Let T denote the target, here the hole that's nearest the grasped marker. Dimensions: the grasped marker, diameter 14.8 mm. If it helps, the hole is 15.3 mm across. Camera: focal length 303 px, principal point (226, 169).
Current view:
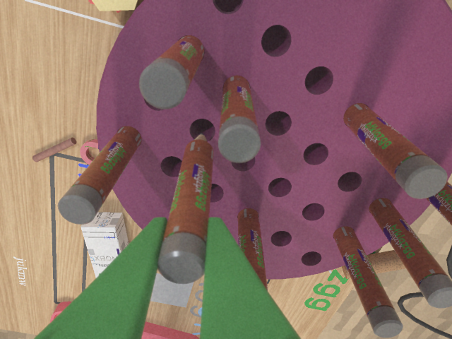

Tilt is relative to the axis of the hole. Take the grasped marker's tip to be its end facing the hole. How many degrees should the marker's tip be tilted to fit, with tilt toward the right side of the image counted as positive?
2°
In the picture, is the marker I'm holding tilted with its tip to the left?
Yes
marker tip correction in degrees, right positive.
2
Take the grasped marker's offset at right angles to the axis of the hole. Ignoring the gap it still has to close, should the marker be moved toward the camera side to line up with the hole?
No
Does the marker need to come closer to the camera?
No.
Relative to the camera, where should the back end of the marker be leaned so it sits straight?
Toward the camera
